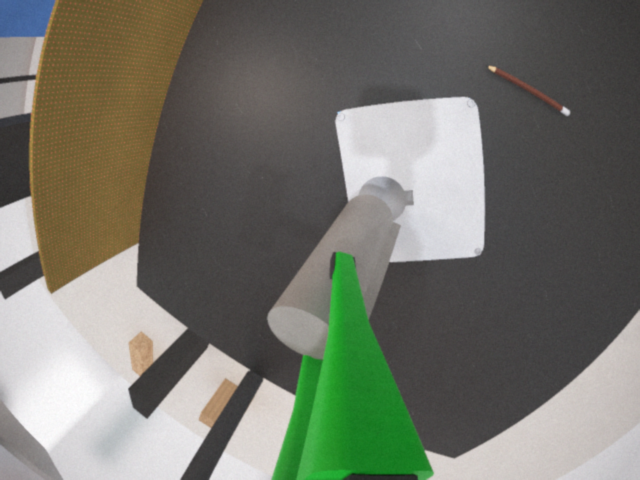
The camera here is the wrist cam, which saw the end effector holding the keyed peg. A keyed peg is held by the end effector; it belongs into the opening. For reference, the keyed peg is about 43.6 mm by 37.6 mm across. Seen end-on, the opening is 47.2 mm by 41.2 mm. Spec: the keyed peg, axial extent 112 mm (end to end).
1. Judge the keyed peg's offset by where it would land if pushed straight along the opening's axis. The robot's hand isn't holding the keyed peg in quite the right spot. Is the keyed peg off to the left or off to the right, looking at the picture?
It's off to the left.

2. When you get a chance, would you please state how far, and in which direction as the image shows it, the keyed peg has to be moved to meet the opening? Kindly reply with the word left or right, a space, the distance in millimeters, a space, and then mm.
right 8.1 mm

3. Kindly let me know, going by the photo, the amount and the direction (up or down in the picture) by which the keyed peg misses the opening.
Down, 6.7 mm

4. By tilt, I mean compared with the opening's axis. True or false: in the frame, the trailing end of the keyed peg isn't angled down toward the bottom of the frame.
False

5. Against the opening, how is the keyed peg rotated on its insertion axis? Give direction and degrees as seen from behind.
Clockwise 27°

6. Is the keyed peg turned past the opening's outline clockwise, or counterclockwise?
clockwise

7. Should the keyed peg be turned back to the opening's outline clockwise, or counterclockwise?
counterclockwise

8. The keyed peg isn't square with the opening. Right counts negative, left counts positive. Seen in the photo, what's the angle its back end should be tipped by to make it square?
-8°
